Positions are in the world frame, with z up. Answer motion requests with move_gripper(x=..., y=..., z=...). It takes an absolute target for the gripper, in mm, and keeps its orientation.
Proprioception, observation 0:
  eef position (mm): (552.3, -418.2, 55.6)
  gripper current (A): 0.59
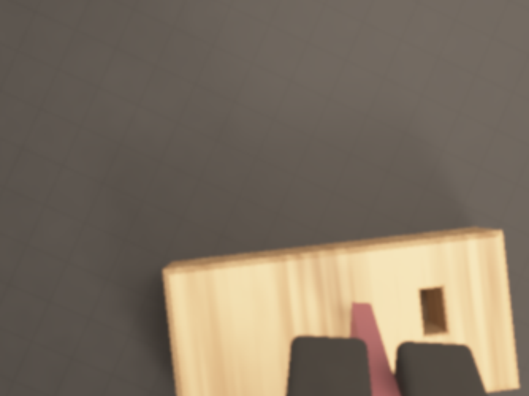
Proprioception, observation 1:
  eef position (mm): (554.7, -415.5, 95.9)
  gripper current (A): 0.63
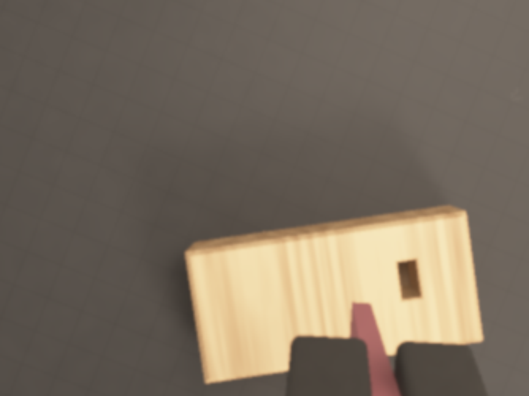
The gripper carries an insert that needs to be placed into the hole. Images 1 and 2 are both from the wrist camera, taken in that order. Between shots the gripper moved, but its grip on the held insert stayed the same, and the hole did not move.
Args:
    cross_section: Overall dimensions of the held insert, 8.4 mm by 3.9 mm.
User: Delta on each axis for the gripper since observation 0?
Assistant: (2.4, 2.7, 40.3)
